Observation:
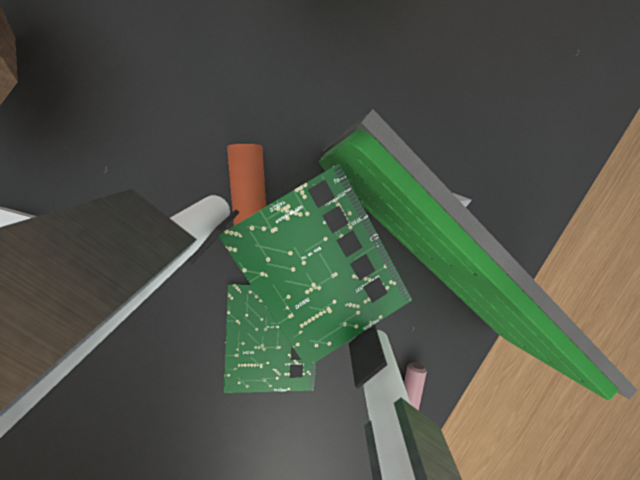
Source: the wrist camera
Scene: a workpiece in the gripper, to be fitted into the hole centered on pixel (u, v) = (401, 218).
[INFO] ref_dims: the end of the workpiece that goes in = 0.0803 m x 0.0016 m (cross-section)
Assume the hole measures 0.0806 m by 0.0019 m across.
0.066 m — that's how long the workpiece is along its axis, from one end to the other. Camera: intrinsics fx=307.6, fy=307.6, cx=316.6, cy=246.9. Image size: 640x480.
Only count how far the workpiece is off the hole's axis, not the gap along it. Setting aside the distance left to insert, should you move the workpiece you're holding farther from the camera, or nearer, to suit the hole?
Farther
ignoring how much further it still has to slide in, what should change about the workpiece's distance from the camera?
make it farther
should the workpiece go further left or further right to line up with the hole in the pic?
further right
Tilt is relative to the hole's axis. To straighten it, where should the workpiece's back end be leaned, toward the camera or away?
It should be leaned away from the camera.
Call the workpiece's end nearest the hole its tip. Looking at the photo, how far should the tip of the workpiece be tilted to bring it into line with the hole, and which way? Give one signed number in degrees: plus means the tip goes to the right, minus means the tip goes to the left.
-16.7°
